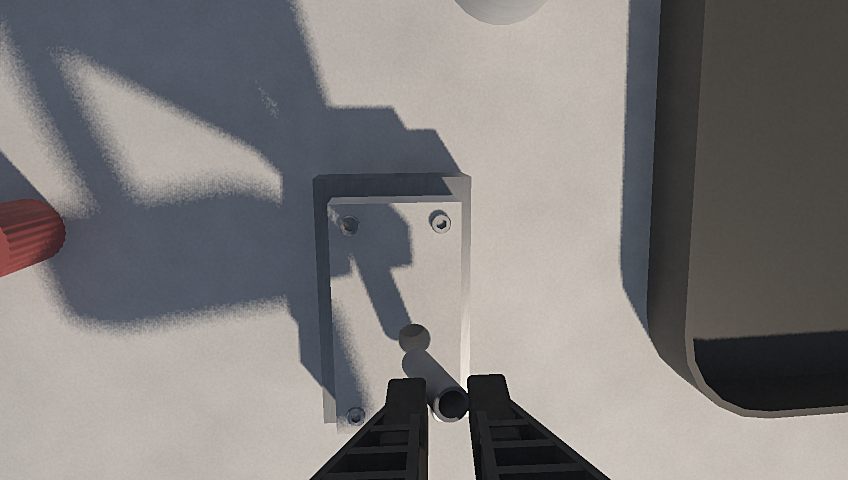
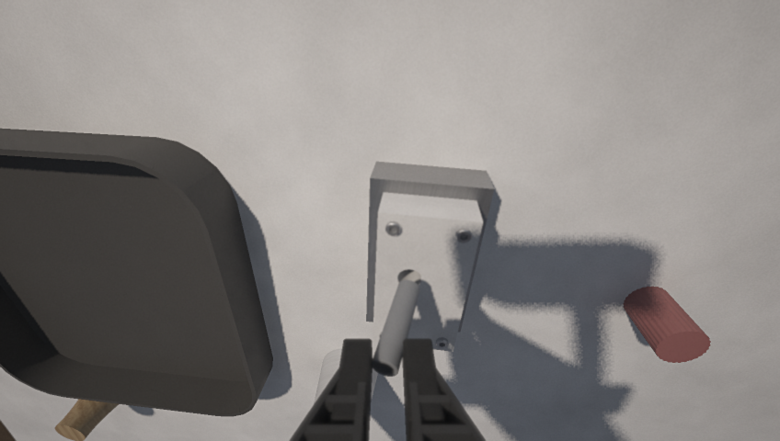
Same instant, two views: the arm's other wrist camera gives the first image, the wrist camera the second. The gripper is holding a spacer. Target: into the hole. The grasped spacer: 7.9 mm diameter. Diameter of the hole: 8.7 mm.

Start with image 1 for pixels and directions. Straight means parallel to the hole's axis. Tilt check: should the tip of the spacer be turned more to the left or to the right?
right
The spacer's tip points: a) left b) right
a
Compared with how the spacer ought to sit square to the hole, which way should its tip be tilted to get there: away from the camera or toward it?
Toward it
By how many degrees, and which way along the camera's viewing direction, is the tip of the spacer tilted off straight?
5° away from the camera
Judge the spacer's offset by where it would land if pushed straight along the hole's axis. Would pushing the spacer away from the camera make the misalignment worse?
Yes
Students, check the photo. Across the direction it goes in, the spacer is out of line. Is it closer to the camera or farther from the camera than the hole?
Farther
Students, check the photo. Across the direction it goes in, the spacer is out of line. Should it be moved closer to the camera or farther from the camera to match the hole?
Closer
